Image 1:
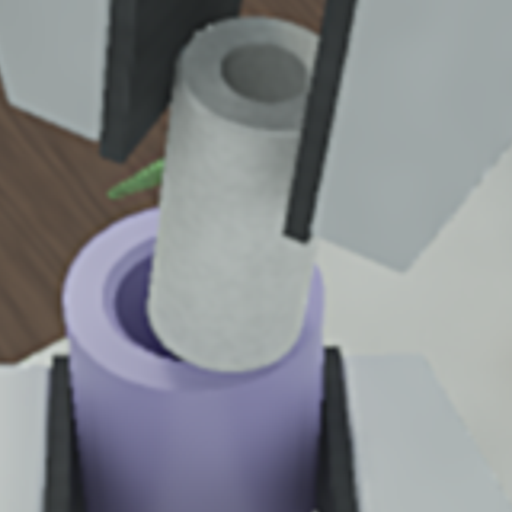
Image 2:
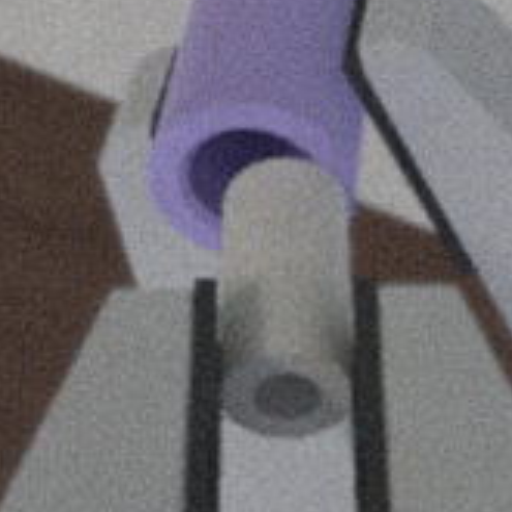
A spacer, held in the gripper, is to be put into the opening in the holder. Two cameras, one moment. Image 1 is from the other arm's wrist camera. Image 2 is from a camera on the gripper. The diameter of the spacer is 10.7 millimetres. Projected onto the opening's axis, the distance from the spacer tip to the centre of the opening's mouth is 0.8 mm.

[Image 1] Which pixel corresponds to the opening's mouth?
(195, 293)
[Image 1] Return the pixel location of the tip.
(226, 310)
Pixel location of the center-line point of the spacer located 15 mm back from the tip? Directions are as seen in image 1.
(250, 159)
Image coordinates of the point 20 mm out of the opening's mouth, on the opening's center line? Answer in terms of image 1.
(189, 73)
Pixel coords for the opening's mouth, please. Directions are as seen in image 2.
(252, 185)
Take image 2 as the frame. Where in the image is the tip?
(285, 204)
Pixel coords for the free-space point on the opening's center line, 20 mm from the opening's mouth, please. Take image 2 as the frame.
(218, 352)
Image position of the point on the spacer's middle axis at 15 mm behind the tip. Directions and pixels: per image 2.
(286, 328)
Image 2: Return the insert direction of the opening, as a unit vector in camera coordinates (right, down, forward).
[0.04, -0.67, 0.75]
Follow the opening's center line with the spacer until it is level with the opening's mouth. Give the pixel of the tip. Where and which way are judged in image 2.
(286, 198)
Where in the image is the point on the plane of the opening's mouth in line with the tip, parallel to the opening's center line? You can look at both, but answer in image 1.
(226, 318)
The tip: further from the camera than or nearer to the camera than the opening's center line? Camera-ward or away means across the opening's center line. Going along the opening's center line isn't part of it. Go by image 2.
Further
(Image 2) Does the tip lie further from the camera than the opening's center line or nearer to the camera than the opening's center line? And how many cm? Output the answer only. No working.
Further, 0.08 cm
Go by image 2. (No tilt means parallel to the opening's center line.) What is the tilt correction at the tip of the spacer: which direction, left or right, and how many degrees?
Right, 7°
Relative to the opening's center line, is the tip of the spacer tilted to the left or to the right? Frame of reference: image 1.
Left
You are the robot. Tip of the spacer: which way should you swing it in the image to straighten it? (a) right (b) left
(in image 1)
a
